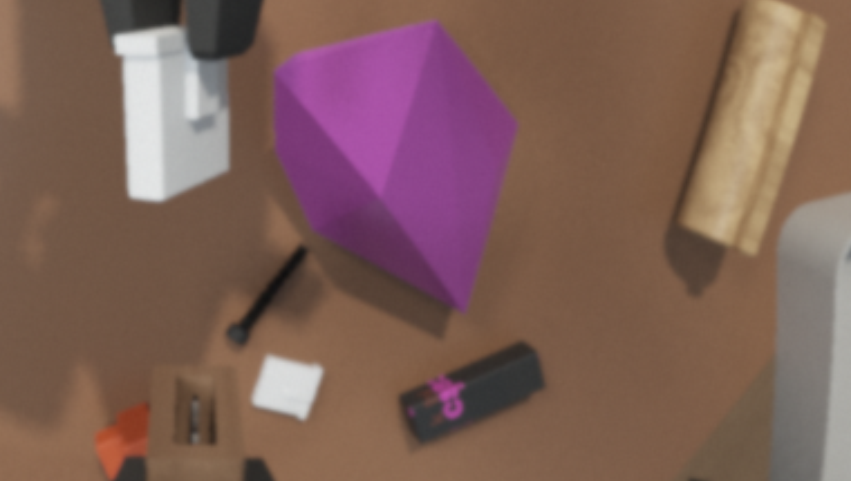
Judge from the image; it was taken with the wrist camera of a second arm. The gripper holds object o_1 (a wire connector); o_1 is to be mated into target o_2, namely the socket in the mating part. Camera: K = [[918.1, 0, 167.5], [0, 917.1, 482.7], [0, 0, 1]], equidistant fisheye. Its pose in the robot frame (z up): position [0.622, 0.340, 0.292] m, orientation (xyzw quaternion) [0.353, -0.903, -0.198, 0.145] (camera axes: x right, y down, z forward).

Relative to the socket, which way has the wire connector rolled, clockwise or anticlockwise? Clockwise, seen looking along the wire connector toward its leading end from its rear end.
clockwise
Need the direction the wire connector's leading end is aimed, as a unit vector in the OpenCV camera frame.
[0.03, 0.84, 0.54]
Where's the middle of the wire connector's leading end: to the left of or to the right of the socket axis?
left
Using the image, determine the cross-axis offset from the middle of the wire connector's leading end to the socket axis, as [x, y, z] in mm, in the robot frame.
[-0.9, 0.8, 13.5]
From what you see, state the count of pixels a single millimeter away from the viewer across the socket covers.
4.0
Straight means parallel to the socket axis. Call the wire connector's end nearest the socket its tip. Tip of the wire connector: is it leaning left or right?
Right.
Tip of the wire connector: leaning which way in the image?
Right
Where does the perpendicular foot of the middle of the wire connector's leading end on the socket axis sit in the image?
(199, 214)
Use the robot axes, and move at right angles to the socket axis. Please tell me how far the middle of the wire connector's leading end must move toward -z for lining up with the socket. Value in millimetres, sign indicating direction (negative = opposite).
-13.5
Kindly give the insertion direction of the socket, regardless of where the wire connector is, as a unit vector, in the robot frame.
[-0.70, 0.71, -0.09]
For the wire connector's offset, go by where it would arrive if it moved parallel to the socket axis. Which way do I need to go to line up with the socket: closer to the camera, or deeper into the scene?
Closer to the camera.
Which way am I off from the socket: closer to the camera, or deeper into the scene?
Deeper into the scene.
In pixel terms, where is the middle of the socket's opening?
(195, 407)
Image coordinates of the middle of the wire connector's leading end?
(181, 183)
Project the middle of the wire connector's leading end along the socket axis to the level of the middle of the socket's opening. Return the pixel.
(179, 359)
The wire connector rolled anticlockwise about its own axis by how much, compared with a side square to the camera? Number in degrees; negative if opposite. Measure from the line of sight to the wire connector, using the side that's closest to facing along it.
-29
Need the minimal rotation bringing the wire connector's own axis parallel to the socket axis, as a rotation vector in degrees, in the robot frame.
[0, 0, -2]
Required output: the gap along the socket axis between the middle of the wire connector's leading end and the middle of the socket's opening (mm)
23.6
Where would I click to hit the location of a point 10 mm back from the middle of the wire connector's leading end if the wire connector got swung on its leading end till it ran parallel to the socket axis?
(182, 102)
